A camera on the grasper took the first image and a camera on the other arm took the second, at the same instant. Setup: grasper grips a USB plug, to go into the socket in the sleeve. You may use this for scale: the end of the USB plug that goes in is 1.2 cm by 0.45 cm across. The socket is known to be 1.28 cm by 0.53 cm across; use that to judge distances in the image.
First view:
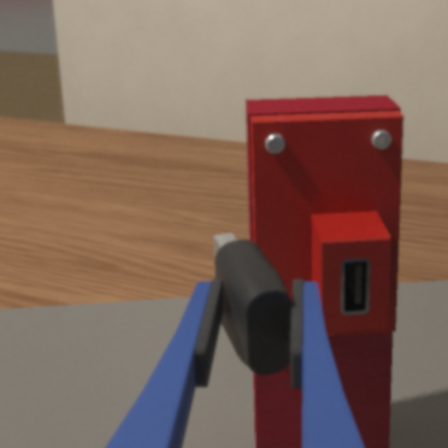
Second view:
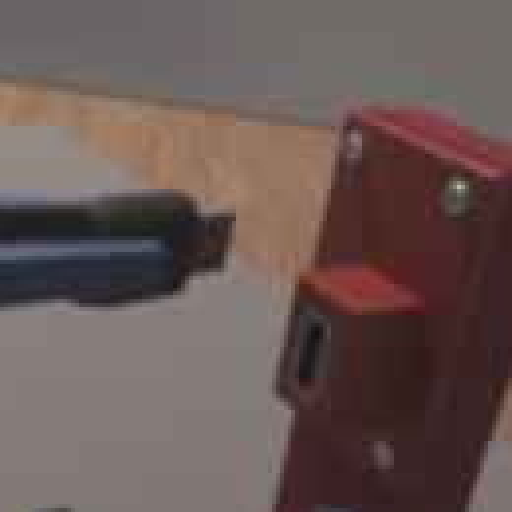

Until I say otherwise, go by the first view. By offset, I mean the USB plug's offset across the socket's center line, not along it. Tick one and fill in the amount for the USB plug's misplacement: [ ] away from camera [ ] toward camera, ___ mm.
Toward camera, 15 mm
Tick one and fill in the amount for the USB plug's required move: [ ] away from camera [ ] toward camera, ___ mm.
Away from camera, 15 mm
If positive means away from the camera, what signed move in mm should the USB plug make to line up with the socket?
+15 mm
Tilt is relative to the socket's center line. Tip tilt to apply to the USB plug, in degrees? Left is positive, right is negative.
-13.5°
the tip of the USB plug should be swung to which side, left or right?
right
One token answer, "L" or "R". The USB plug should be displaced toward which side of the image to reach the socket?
R
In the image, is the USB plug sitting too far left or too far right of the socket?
Left
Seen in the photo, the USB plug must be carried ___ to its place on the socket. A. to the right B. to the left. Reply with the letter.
A
